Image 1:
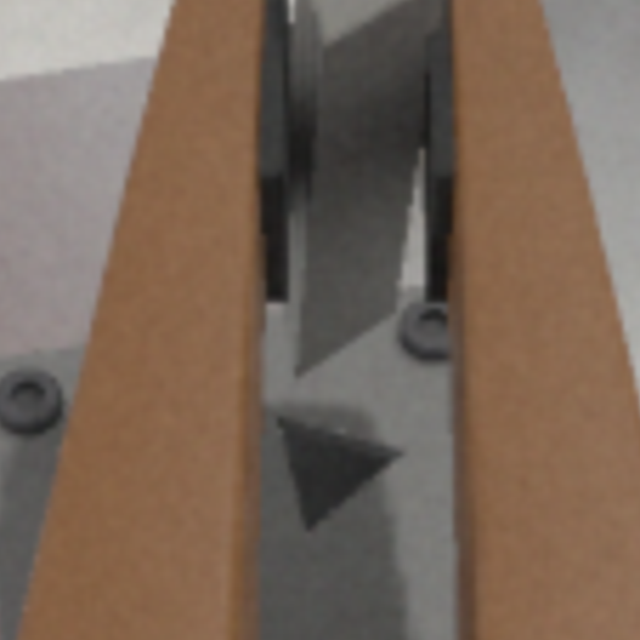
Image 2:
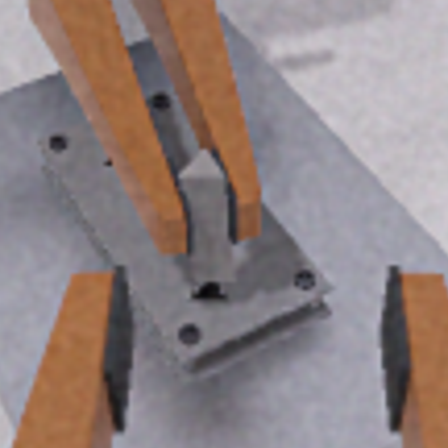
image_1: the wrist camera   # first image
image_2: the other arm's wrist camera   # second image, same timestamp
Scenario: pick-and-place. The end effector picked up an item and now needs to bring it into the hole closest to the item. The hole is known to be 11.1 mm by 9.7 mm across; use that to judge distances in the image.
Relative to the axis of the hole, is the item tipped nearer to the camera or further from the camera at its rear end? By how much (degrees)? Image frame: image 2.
1° nearer

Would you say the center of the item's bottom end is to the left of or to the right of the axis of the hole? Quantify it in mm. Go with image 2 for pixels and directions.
2.2 mm right

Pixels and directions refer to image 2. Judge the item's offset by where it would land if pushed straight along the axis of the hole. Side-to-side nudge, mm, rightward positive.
-2.2 mm

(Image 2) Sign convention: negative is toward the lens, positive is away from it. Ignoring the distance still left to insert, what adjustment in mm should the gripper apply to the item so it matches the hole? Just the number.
5.1

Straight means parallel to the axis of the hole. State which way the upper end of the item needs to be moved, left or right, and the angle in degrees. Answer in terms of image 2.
Right, 2 degrees
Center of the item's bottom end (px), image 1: [321, 323]
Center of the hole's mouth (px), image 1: [330, 465]
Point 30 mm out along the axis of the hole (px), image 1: [340, 257]
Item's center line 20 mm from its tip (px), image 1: [337, 167]
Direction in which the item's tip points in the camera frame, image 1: [-0.07, 0.67, 0.73]
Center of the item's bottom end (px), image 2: [216, 273]
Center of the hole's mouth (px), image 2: [208, 290]
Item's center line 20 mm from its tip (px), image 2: [209, 222]
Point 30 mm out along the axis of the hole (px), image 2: [203, 214]
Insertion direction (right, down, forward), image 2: [0.01, 0.62, 0.78]
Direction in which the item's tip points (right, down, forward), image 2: [0.04, 0.61, 0.79]
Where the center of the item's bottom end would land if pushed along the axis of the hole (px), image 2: [218, 304]
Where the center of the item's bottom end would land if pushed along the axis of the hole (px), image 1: [318, 408]
